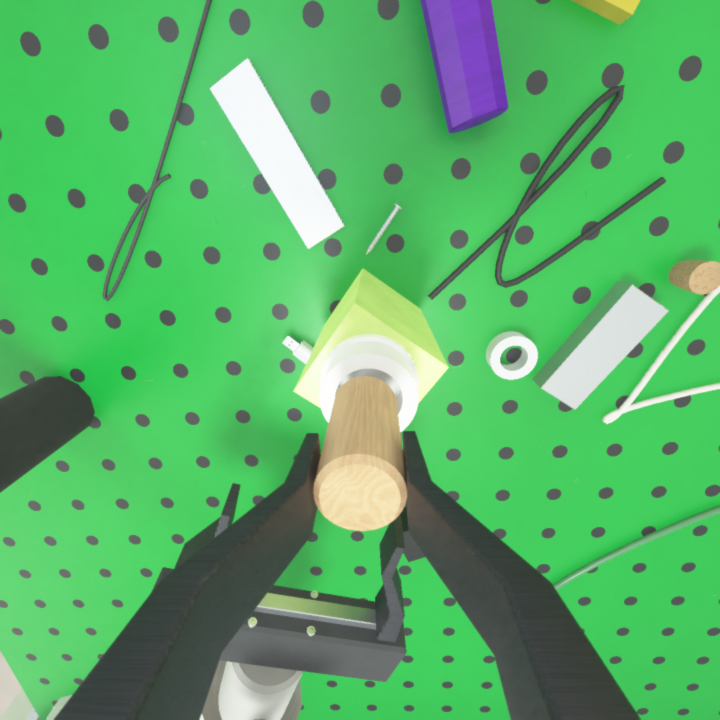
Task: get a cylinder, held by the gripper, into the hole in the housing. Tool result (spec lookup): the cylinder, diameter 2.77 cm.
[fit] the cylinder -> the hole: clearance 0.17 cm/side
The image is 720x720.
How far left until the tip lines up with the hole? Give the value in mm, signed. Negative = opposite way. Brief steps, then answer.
Tip at [365, 403], hole at [368, 400]
Gap along the axis ≈ 4.5 mm
Pushed straight in, it lands at [365, 398]
Its miss has a component of 2.9 px left
Scale that way ≈ 2.22 px/mm
Offset = 2.9 / 2.22 = 1.3 mm
So: -1.3
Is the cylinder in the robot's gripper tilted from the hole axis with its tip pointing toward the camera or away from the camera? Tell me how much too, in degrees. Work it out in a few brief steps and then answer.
Tip at [365, 403]
50 mm back along its center line: [361, 474]
If it were straight, that would be at [361, 475]
The difference has a component of 1.4 px toward the camera
At about 2.61 px/mm, that's 1.4 / 2.61 = 0.5 mm
Its tail end leans asin(0.5 / 50) = 1° that way, so its tip points away from the camera
So: away, 1°
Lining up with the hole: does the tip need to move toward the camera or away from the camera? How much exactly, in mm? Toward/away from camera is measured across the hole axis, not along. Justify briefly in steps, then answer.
Tip at [365, 403], hole at [368, 400]
Gap along the axis ≈ 4.5 mm
Pushed straight in, it lands at [365, 398]
Its miss has a component of 1.2 px toward the camera
Scale that way ≈ 1.99 px/mm
Offset = 1.2 / 1.99 = 0.6 mm
So: away, 0.6 mm
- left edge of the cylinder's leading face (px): [338, 402]
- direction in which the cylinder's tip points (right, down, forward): [0.05, -0.34, 0.94]
